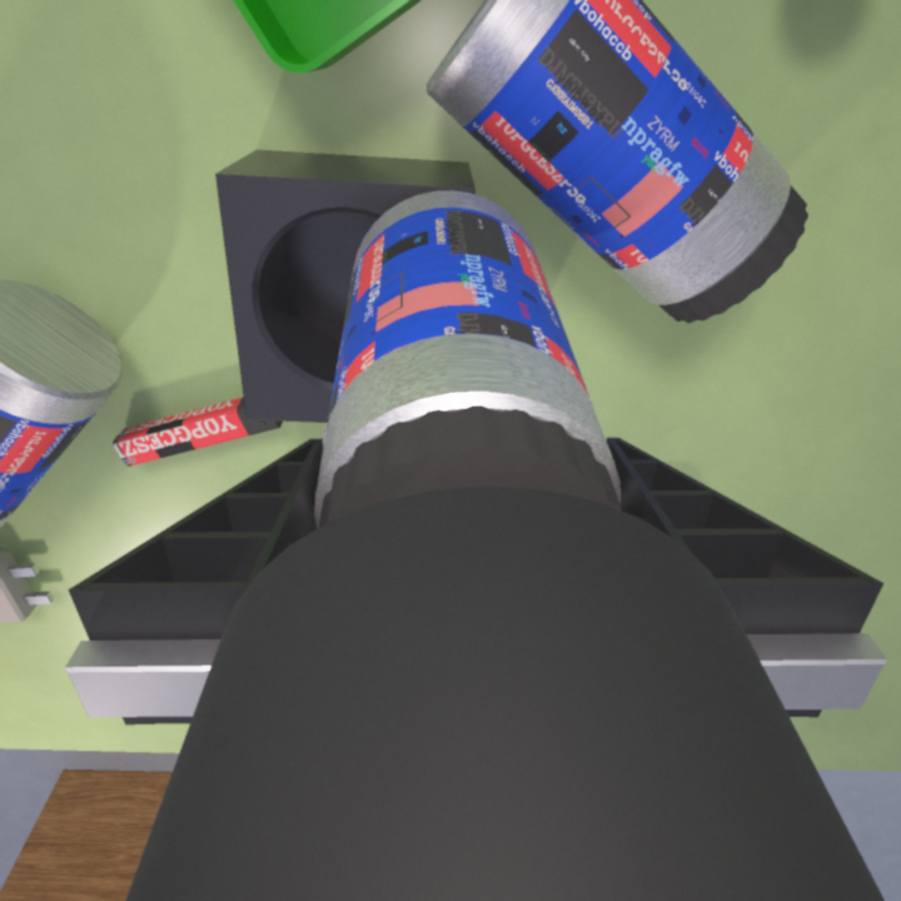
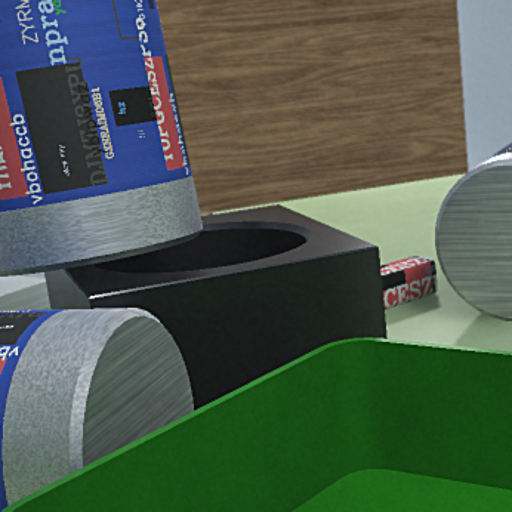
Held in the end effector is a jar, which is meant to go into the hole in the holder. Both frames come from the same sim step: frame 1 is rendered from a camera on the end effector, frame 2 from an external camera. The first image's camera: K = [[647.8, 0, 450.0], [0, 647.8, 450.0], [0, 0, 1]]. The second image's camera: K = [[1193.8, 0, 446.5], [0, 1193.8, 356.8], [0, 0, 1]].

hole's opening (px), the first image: [349, 307]
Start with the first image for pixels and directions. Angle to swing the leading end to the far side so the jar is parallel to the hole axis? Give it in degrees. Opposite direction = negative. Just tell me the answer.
7
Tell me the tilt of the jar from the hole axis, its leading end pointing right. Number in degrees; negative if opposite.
-3
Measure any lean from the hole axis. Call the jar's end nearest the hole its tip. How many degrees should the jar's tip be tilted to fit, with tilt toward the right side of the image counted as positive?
3°
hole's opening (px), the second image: [201, 245]
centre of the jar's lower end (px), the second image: [94, 254]
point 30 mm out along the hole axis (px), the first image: [338, 338]
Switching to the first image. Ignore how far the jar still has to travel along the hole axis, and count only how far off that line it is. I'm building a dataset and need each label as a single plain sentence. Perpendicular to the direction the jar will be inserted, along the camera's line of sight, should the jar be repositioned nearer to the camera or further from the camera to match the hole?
It should be repositioned further from the camera.
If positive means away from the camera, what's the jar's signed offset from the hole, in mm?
-17.7 mm
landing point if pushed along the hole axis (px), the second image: [97, 271]
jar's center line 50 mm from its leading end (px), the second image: [56, 85]
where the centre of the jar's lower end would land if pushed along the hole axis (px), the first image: [446, 278]
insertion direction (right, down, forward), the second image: [0.07, 0.95, 0.31]
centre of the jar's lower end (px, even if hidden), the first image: [446, 283]
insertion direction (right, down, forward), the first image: [-0.02, -0.53, 0.85]
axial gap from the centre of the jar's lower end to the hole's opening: 5.2 mm
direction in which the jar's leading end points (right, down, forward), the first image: [-0.05, -0.63, 0.77]
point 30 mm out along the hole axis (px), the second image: [188, 151]
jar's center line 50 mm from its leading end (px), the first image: [453, 355]
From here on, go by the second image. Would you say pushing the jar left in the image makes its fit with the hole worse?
Yes
